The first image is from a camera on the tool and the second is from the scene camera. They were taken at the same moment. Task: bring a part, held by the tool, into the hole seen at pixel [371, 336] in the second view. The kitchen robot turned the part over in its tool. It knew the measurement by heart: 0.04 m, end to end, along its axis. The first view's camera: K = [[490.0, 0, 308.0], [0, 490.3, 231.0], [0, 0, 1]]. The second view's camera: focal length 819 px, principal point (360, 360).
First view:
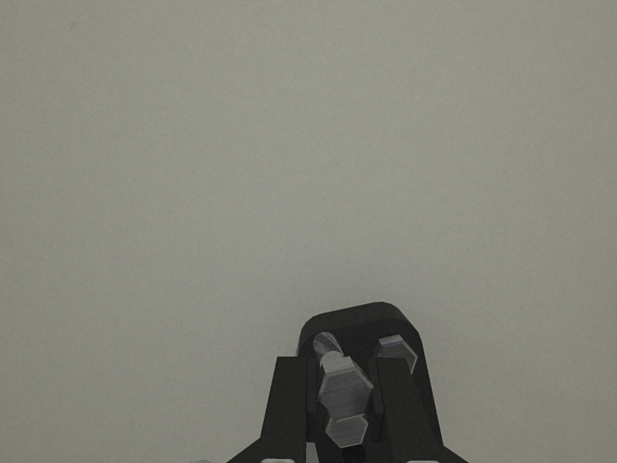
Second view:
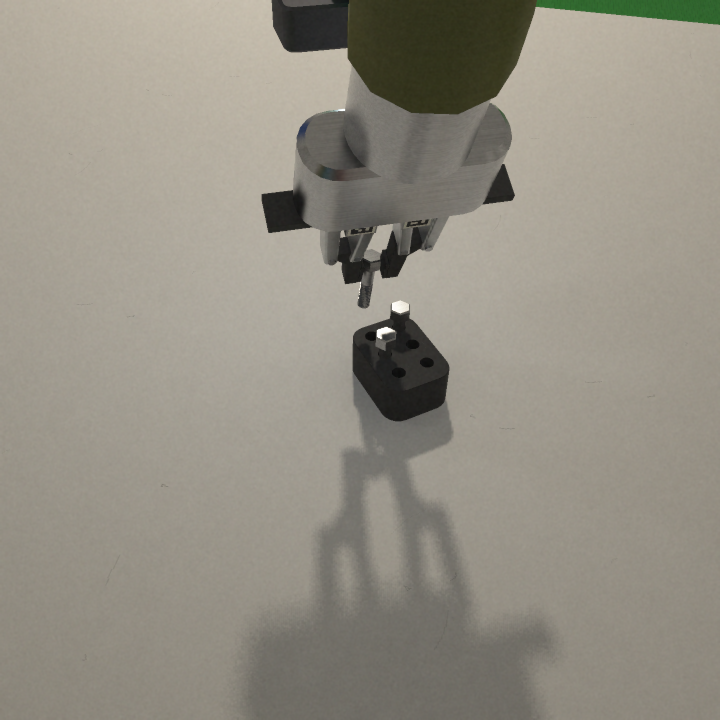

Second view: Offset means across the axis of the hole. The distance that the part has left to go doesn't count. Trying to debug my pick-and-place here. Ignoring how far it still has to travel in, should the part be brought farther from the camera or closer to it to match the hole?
Closer

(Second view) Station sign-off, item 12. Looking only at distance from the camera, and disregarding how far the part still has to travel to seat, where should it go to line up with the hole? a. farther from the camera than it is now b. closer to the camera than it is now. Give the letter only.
b

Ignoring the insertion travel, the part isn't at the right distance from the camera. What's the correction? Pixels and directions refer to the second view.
Bring it closer to the camera.

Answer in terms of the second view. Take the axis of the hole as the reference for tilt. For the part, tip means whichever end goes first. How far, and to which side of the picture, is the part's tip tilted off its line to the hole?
6° to the left

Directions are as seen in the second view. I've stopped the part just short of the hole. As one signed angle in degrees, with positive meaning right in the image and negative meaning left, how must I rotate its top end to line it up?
-6°

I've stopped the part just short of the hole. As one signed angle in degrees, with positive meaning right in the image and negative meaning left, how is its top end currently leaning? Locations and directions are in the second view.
6°

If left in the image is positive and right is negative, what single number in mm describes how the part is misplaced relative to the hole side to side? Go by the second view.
+6.2 mm
